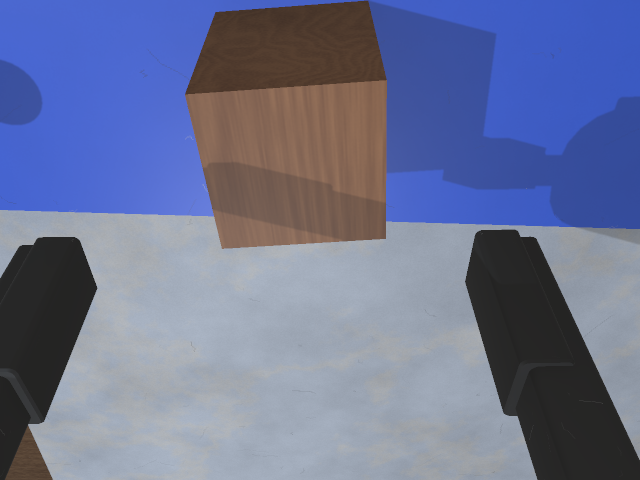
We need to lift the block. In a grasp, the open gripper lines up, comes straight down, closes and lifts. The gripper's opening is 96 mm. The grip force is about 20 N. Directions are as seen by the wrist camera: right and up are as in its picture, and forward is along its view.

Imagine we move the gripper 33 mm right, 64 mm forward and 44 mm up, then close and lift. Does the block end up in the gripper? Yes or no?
No

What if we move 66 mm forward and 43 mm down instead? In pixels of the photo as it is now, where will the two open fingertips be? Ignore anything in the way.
(161, 373) and (422, 369)

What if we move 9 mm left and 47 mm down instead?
(54, 450) and (434, 443)

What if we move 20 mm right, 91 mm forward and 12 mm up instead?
(228, 226) and (461, 222)

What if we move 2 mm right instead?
(99, 263) and (479, 257)

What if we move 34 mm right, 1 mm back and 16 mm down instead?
(223, 328) and (604, 321)

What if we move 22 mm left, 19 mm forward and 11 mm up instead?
(37, 222) and (374, 216)

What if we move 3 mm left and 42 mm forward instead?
(131, 258) and (426, 253)
